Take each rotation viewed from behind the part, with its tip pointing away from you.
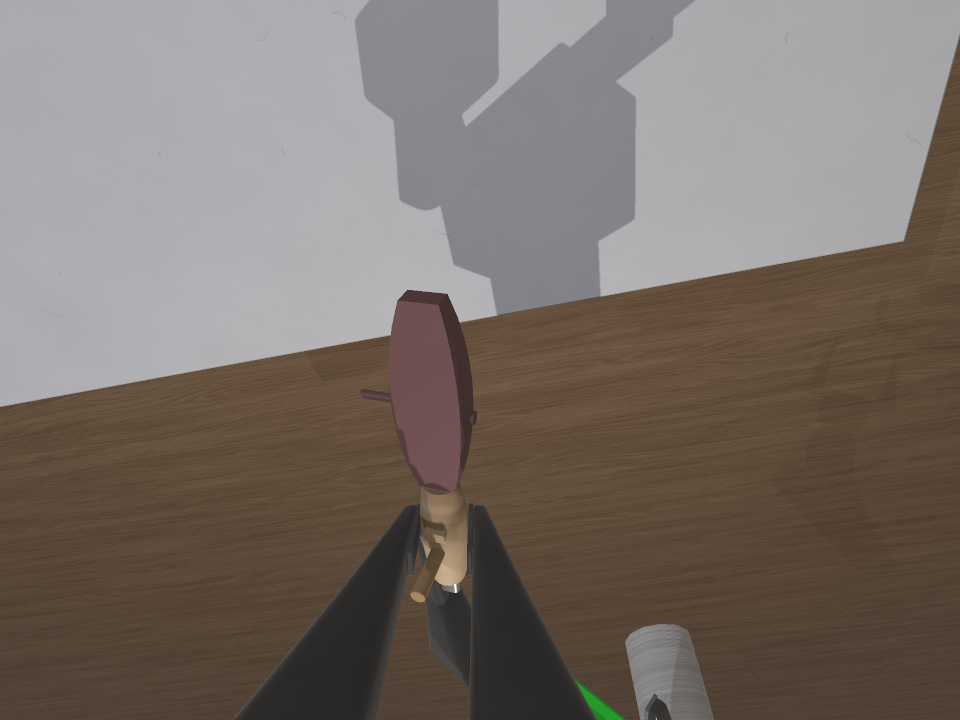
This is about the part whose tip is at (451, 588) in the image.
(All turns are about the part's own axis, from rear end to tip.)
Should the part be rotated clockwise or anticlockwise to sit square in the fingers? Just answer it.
anticlockwise
